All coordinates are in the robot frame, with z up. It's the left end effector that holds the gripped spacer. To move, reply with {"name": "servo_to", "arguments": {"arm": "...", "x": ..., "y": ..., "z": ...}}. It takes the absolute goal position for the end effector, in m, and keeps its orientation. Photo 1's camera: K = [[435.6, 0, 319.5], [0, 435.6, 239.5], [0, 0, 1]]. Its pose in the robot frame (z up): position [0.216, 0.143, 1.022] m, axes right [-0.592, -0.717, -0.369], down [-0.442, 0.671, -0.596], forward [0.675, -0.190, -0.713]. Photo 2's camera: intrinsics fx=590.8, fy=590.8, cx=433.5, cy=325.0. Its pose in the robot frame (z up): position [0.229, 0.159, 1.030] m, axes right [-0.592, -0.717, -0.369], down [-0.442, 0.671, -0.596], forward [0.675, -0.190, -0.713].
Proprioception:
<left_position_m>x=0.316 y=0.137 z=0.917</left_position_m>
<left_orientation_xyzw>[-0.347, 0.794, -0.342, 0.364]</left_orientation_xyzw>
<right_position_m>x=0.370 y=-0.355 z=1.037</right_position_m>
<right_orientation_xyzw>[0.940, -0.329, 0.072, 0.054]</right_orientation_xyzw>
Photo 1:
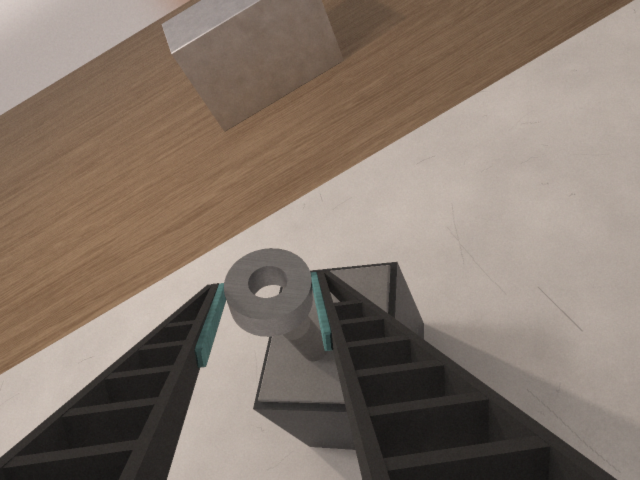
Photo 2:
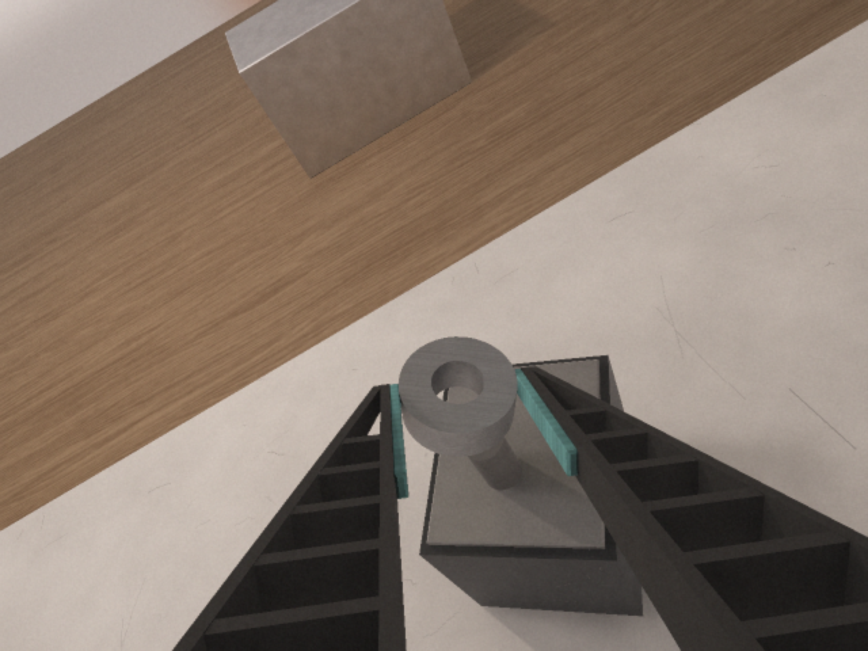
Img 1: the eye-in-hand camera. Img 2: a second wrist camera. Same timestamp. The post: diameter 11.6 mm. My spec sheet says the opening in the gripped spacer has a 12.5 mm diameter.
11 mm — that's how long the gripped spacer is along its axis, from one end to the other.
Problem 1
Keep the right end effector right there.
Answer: {"name": "servo_to", "arguments": {"arm": "right", "x": 0.370, "y": -0.355, "z": 1.037}}
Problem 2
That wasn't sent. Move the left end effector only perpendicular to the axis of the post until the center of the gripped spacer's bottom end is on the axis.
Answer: {"name": "servo_to", "arguments": {"arm": "left", "x": 0.317, "y": 0.137, "z": 0.917}}
